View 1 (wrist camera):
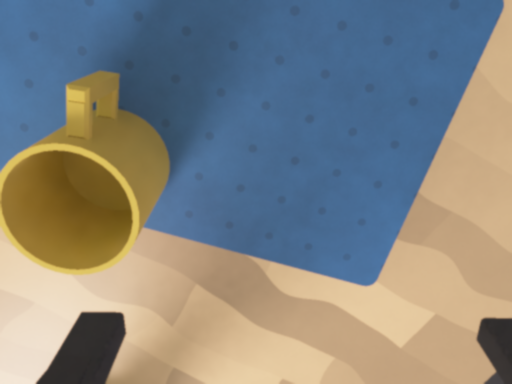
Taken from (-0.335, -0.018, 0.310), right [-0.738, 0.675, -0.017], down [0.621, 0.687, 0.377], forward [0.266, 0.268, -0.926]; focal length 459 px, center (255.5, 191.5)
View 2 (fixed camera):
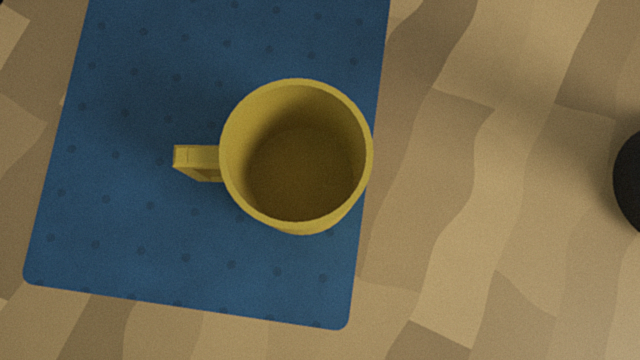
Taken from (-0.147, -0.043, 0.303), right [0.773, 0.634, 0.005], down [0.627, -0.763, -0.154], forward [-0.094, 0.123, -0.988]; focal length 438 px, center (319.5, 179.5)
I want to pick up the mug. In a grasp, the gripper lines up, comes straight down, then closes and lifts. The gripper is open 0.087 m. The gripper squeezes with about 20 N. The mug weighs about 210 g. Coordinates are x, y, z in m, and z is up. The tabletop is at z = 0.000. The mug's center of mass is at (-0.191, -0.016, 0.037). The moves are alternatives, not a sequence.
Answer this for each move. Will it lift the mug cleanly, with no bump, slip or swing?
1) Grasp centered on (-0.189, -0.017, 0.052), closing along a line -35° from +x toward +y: Yes
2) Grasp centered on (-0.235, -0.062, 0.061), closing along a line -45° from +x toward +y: No
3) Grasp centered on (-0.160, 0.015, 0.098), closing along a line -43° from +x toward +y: No
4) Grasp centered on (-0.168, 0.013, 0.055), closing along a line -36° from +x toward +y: No
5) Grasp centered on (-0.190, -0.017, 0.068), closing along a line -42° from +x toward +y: Yes
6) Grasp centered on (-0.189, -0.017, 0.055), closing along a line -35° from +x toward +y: Yes
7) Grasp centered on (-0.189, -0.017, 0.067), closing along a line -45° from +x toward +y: Yes
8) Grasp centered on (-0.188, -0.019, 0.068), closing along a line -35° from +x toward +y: Yes
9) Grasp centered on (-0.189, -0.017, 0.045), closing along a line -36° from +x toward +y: Yes
